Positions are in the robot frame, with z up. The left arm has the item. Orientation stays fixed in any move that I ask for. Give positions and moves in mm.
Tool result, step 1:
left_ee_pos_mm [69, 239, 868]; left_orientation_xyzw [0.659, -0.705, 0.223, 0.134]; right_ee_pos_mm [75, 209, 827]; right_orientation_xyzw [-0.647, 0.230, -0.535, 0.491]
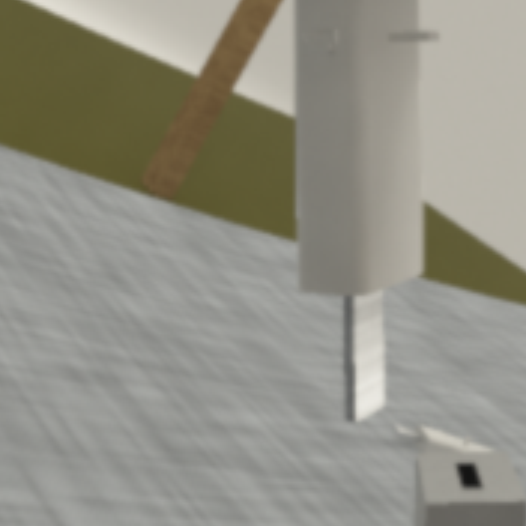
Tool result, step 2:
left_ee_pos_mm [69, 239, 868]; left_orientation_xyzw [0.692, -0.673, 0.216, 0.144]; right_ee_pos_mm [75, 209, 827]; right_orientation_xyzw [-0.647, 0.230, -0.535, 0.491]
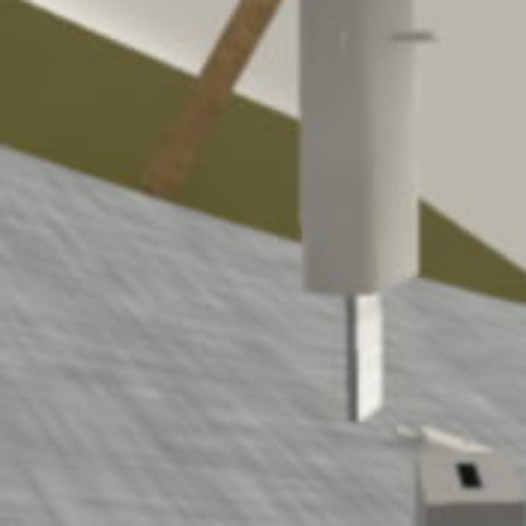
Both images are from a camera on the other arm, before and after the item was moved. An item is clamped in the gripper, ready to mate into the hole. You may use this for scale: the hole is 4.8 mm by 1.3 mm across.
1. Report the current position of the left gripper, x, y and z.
[69, 239, 868]
